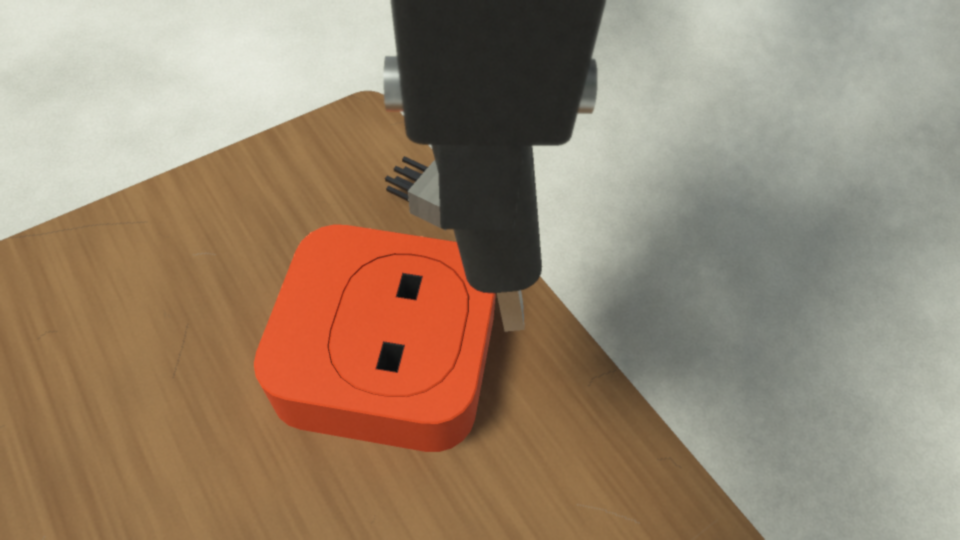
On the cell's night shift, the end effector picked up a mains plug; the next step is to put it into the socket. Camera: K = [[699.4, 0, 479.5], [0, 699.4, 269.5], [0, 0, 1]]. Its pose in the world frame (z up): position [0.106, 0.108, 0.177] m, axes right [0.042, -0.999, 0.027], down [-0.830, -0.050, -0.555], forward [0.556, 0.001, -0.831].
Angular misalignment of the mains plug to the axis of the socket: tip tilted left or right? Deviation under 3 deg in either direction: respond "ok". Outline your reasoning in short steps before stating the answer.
Tip at [512, 275]
10 mm back along its center line: [507, 246]
If it were straight, that would be at [515, 247]
The difference has a component of 8.0 px left
At about 4.96 px/mm, that's 8.0 / 4.96 = 1.6 mm
Its top leans asin(1.6 / 10) = 9° that way, so its tip points right
So: Right

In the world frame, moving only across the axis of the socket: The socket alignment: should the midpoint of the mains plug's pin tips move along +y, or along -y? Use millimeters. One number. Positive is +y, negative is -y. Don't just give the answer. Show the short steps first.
Move right ≈ -26.7 mm, along [0.08, -1.00, 0.00]
Move to the far side ≈ 12.1 mm, along [1.00, 0.08, 0.00]
y: -26.7 × -1.0 + 12.1 × 0.08 = 27.7 mm
So: 27.7

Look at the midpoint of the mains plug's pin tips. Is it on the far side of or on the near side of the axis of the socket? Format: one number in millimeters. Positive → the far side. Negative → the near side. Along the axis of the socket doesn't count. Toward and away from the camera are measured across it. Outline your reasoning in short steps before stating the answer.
Tip at [512, 275], socket at [400, 320]
Gap along the axis ≈ 39.8 mm
Pushed straight in, it lands at [502, 359]
Its miss has a component of 40.7 px to the near side
Scale that way ≈ 3.36 px/mm
Offset = 40.7 / 3.36 = 12.1 mm
So: -12.1

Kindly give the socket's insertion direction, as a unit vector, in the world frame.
[0.00, 0.00, -1.00]

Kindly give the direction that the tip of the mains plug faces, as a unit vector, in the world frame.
[-0.04, -0.17, -0.99]

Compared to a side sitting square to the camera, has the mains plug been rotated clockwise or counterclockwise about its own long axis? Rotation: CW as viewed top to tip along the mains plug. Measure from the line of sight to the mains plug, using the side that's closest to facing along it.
Clockwise

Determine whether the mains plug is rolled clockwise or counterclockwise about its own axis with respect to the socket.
Counterclockwise

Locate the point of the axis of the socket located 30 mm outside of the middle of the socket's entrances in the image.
[391, 256]

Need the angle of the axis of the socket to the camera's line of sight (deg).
30 deg

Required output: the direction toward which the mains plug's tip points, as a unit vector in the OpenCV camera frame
[0.14, 0.59, 0.80]

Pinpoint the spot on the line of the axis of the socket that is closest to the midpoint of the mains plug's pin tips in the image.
[387, 231]
